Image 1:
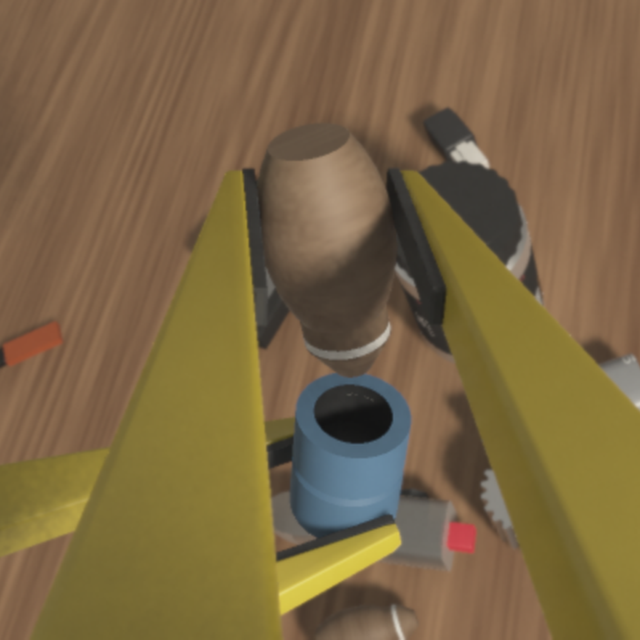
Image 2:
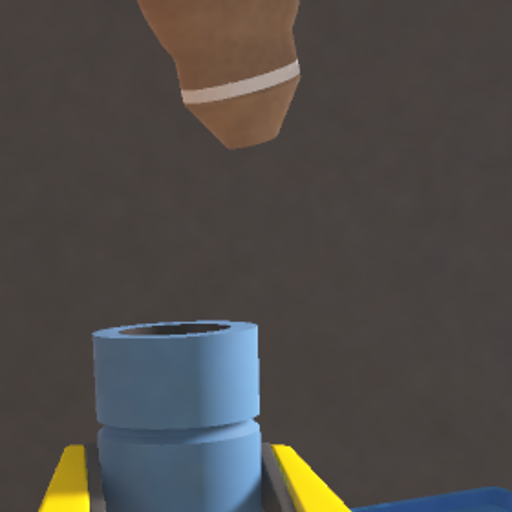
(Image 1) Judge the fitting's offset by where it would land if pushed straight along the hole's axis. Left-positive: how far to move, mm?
-0.8 mm
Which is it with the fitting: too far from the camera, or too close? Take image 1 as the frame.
Too close to the camera, 10.2 mm.
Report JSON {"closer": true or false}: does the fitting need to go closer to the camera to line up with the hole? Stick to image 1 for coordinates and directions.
{"closer": false}
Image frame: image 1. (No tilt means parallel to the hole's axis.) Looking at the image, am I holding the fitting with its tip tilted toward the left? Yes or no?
No
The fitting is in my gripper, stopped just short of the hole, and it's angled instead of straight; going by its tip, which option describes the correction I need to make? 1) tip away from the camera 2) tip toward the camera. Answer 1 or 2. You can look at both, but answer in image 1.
1
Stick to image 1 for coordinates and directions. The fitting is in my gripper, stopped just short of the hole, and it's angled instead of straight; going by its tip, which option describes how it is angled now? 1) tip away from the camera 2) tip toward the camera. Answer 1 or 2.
2
